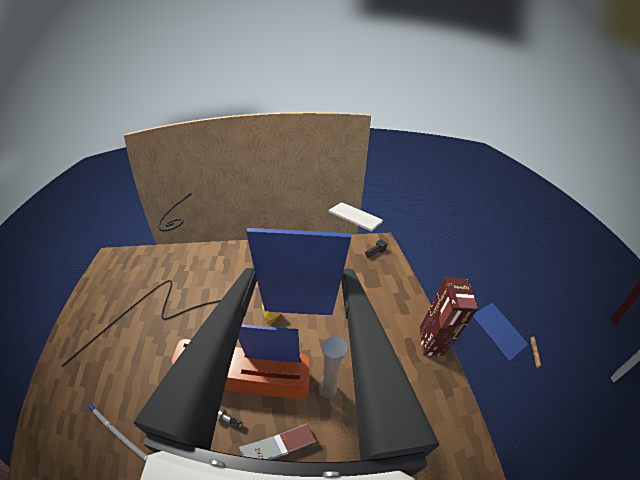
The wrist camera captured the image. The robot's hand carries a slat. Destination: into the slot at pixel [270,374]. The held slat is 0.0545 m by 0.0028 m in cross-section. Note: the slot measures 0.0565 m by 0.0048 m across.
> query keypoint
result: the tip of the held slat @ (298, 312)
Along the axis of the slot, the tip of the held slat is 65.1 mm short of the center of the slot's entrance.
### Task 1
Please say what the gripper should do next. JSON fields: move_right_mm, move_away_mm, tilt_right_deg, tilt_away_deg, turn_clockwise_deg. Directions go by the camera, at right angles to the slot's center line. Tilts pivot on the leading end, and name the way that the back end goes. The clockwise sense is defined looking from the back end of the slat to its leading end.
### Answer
{"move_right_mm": -33.5, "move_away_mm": -22.0, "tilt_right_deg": 1, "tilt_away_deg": 11, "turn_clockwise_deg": 1}
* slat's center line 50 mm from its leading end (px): (298, 278)
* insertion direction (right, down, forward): [-0.03, 0.80, 0.60]
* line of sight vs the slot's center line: 24°
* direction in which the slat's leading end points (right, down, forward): [-0.07, 0.67, 0.74]
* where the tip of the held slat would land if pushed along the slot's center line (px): (300, 350)
